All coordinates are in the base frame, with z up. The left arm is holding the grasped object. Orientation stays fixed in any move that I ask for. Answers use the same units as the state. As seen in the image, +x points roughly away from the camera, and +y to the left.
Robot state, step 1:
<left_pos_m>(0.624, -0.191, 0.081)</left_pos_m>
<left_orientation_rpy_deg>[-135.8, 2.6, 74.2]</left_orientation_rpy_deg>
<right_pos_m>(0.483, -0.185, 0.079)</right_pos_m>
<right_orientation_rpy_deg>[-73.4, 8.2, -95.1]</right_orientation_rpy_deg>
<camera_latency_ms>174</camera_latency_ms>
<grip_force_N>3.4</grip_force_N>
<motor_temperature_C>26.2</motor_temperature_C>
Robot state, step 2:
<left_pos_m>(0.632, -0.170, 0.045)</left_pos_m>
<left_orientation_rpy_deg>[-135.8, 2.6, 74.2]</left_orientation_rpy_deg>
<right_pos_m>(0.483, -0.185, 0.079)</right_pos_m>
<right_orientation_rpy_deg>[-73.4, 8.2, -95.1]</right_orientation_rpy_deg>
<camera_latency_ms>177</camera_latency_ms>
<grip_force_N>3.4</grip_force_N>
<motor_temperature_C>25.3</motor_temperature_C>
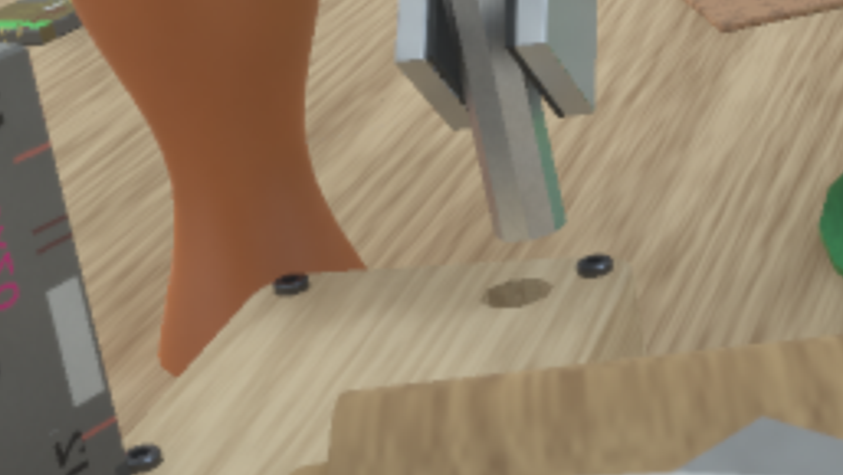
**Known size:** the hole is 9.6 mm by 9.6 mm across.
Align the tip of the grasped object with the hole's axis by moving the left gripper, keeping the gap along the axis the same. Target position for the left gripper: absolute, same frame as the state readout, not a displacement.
(0.635, -0.166, 0.045)
